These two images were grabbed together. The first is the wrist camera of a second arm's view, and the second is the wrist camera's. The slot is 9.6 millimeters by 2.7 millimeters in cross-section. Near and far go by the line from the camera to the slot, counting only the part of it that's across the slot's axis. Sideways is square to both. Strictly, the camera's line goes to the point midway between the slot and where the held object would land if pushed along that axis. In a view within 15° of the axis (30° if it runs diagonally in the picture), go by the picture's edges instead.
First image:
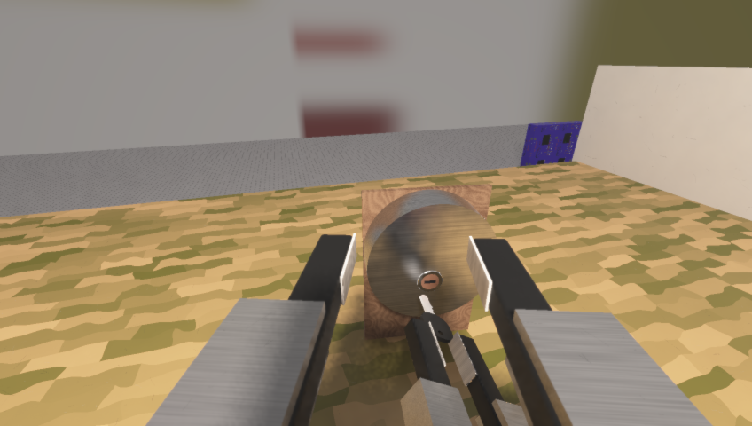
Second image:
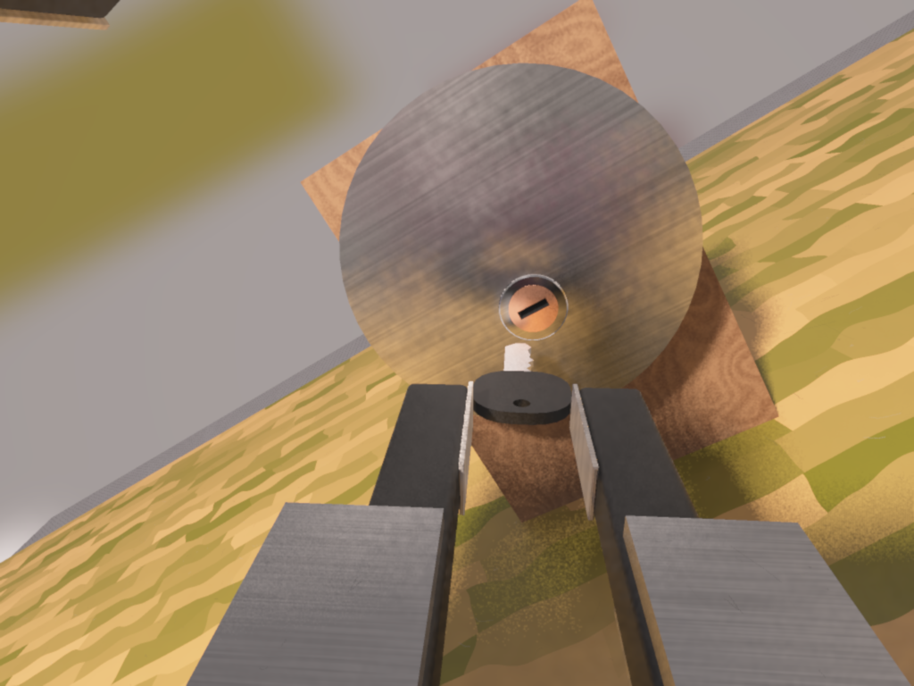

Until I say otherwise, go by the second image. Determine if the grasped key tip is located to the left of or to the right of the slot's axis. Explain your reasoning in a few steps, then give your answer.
Tip at (520, 346), slot at (533, 308)
Gap along the axis ≈ 9.4 mm
Pushed straight in, it lands at (520, 335)
Its miss has a component of 15.3 px left
Scale that way ≈ 3.3 px/mm
Offset = 15.3 / 3.3 = 4.6 mm
Final answer: left

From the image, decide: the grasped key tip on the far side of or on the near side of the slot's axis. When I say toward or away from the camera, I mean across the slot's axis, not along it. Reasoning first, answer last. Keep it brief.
The second image: tip at (520, 346), slot at (533, 308)
The first image: tip at (423, 295), slot at (430, 281)
Let g be the gap along the axis, d the offset away from the second image's camera, and s the offset to the right in the second image
s ≈ -4.6 mm
In the second image it looks 10.5 mm out along the axis: 0.32 g + 0.95 d + 0.04 s = 10.5
In the first image it looks 7.8 mm out along the axis: 0.66 g + 0.51 d + 0.55 s = 7.8
Solving: g = 9.4 mm, d = 8.1 mm
Final answer: far side

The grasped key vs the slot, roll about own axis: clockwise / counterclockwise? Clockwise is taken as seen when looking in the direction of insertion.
clockwise

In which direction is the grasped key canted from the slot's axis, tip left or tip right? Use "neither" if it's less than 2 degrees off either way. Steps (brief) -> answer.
Tip at (520, 346)
30 mm back along its center line: (521, 389)
If it were straight, that would be at (522, 392)
The difference has a component of 1.5 px left
At about 4.1 px/mm, that's 1.5 / 4.1 = 0.4 mm
Its tail end leans asin(0.4 / 30) = 1° that way, so its tip points right
Final answer: neither

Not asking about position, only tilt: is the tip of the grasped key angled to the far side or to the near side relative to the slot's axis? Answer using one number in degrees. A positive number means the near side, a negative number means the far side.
-2

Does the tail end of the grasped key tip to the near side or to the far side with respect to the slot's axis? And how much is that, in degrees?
near side, 2 degrees
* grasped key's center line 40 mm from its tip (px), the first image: (439, 334)
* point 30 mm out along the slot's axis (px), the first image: (441, 307)
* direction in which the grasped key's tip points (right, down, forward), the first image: [-0.13, -0.41, 0.91]
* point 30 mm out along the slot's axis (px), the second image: (537, 346)
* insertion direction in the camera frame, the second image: [0.08, -0.37, 0.93]
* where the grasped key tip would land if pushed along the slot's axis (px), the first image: (420, 288)
